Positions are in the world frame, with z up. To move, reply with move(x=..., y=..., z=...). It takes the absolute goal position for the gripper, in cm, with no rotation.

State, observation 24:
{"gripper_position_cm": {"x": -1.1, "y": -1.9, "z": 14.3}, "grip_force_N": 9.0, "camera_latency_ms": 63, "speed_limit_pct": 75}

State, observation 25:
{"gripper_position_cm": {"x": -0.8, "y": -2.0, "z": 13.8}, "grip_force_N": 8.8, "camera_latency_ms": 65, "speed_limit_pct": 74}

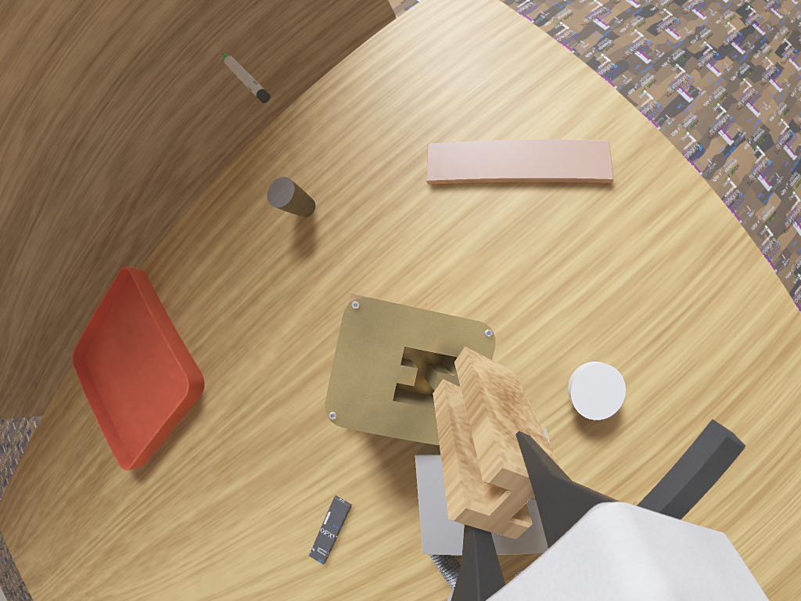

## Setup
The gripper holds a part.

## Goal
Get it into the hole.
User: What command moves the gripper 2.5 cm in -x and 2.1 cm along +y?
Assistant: move(x=-3.3, y=0.1, z=13.8)
